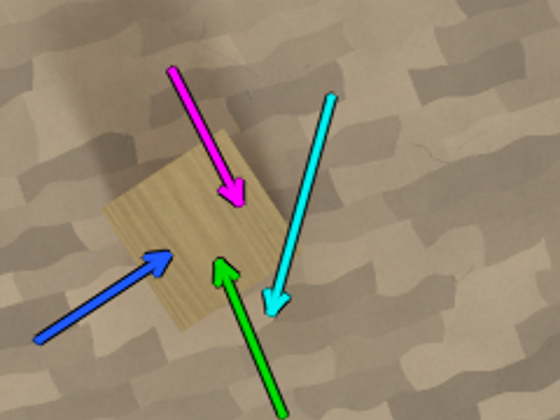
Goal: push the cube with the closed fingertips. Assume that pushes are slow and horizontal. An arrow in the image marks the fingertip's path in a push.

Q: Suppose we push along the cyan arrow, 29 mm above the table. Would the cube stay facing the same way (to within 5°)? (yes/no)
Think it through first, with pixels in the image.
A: The push goes from [331, 97] to [271, 312].
In the image, it goes mostly down.
The center of mass is at [205, 229].
The push's line passes right of the center of mass.
Pushing down, right of the center of mass, turns it clockwise.
Answer: no
